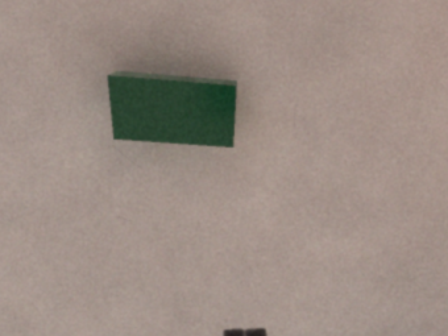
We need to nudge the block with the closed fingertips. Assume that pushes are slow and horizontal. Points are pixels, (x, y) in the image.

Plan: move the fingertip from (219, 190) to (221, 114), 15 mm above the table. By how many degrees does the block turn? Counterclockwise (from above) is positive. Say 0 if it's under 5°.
31
